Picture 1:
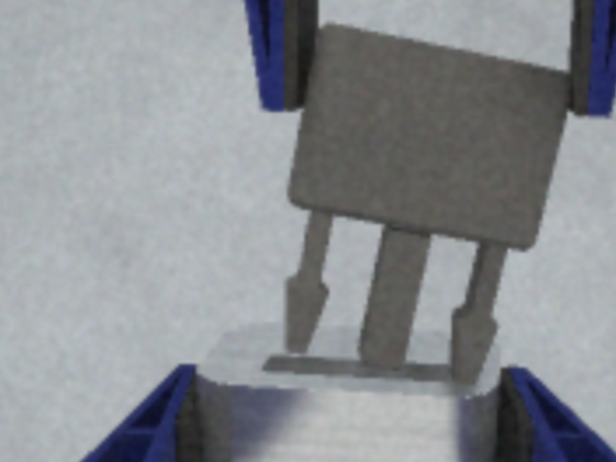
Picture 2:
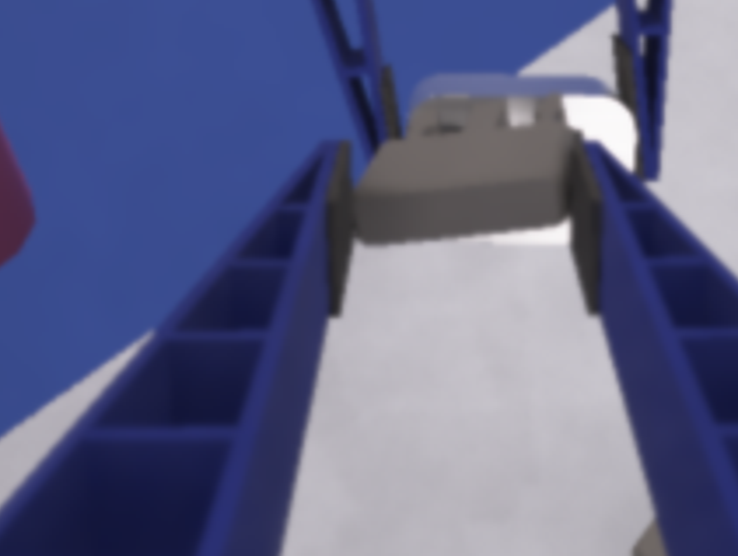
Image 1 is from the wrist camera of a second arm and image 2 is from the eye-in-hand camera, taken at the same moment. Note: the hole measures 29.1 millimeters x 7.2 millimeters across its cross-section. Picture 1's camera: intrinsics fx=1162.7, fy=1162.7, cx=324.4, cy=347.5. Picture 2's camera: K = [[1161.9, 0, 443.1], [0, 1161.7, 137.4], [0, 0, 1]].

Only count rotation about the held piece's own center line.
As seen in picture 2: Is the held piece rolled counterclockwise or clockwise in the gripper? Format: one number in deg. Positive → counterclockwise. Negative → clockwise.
+11
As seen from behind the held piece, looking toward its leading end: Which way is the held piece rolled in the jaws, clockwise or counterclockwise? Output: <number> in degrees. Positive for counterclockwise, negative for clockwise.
+11
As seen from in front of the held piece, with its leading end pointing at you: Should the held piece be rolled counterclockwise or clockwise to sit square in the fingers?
Counterclockwise
